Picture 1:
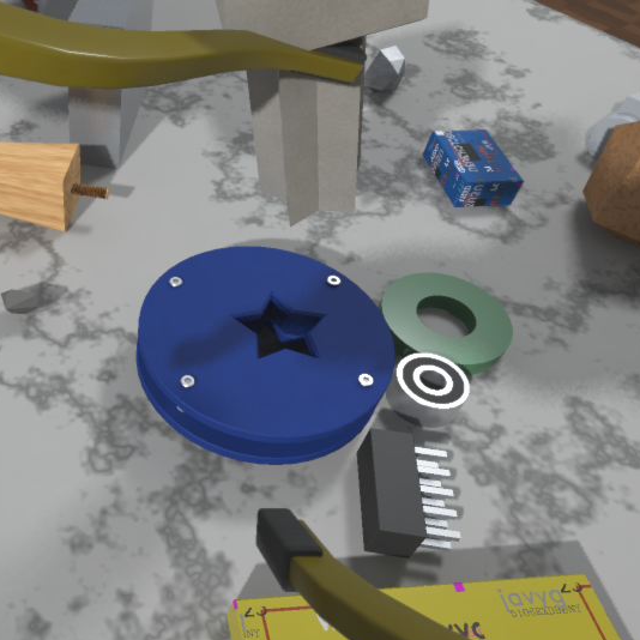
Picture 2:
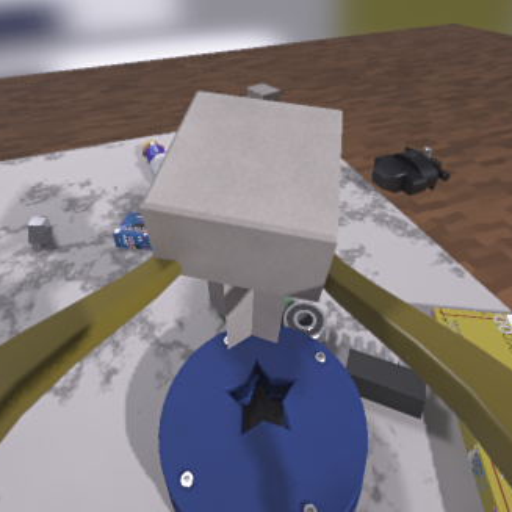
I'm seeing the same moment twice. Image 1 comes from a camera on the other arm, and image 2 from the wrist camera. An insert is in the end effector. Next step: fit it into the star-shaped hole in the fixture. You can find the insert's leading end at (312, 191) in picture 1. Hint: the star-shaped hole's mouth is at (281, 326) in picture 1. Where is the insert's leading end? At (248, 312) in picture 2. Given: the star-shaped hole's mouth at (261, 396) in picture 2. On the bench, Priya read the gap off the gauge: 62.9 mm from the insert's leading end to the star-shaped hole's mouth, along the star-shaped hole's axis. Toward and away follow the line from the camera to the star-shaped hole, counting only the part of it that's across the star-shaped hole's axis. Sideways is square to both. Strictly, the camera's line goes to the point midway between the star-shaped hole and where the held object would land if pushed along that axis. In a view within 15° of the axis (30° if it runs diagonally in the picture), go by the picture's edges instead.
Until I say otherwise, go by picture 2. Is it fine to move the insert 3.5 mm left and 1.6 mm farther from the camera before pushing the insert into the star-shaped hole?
No. That move goes the wrong way. Swing the insert's rear end 3° left and 18° farther from the camera, pivoting on its tip. Move the insert 3.5 mm right and 1.6 mm farther from the camera. Then guide it straight in.

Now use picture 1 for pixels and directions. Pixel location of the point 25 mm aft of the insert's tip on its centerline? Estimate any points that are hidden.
(311, 133)

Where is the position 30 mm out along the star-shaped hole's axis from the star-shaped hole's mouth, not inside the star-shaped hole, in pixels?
(298, 271)

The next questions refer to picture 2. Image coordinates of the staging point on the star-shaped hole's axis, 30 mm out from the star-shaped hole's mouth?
(259, 358)

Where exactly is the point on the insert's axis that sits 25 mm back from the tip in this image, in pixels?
(249, 286)

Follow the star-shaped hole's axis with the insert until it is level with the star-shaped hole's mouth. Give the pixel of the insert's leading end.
(254, 400)

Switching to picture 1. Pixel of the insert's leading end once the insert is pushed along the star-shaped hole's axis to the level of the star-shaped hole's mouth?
(273, 321)
